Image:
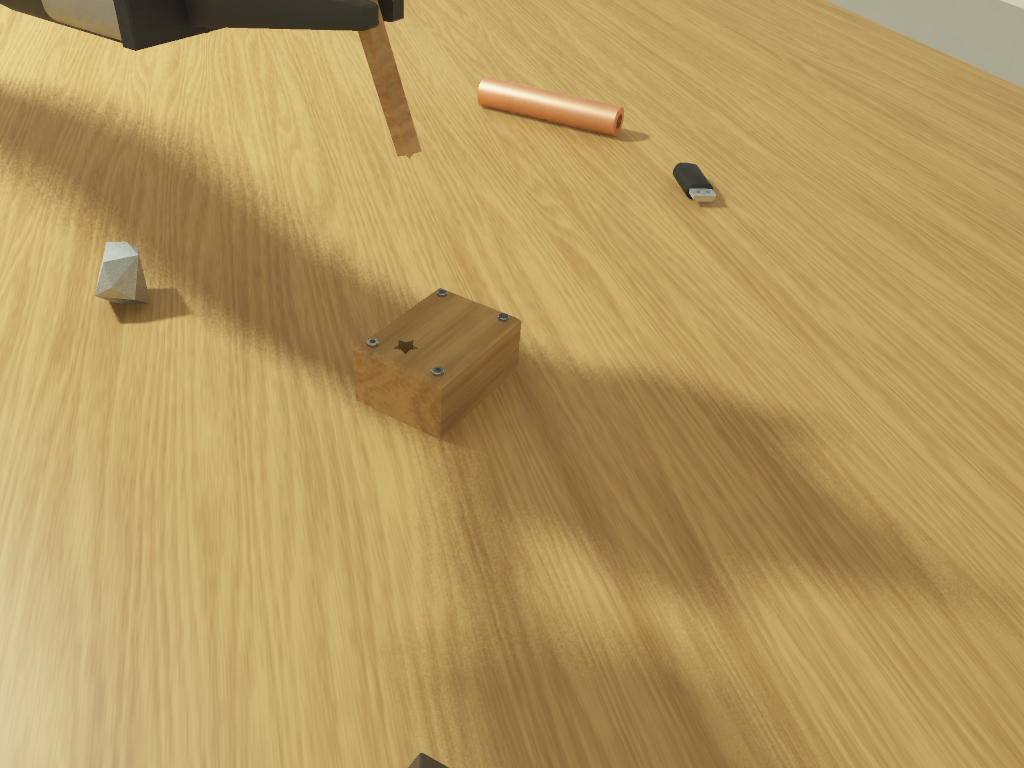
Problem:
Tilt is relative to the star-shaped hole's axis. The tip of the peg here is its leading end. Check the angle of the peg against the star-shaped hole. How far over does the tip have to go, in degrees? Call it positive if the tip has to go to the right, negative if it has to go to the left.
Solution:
-15°
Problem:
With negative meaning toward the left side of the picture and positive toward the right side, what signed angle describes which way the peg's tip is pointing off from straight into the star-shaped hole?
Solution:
+15°
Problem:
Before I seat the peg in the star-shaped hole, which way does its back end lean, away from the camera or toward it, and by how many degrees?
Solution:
Toward the camera, by 8 degrees.
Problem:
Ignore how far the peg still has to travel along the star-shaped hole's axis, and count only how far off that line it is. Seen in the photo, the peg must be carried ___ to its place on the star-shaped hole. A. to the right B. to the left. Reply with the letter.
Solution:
B
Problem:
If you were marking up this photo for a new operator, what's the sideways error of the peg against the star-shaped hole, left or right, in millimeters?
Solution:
Right, 2.3 mm
